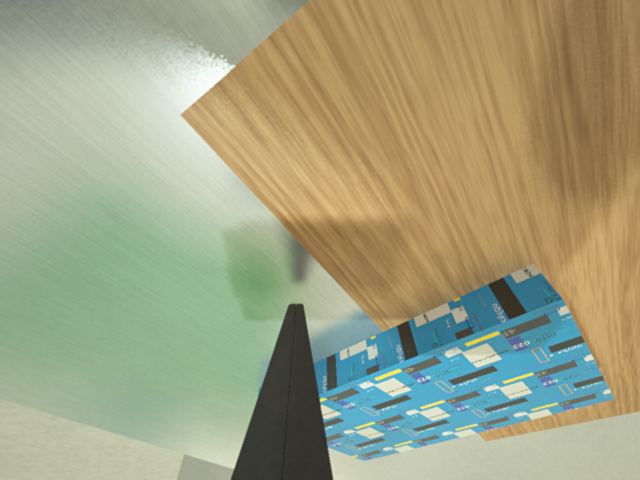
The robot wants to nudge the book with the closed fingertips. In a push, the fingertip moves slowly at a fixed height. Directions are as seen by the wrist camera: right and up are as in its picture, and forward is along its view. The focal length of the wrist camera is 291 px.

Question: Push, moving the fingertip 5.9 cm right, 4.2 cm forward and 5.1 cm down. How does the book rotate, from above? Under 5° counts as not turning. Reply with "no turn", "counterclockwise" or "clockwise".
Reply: no turn
